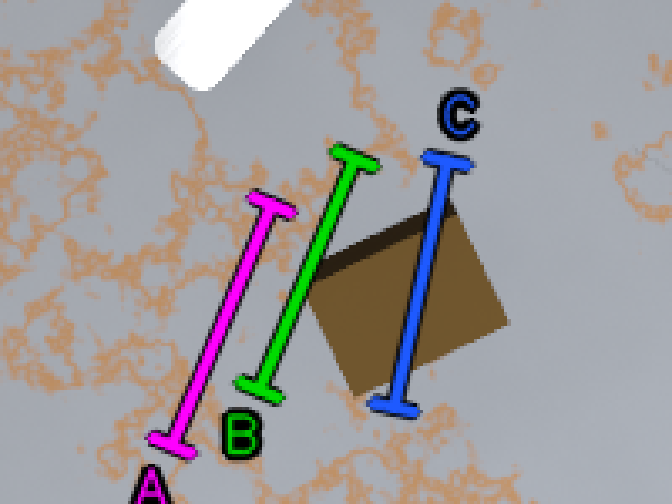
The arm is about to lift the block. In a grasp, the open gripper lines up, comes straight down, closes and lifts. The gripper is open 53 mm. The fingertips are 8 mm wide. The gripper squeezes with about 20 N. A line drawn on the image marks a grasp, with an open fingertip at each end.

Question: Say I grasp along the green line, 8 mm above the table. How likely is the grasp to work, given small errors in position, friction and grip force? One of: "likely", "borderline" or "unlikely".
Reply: unlikely
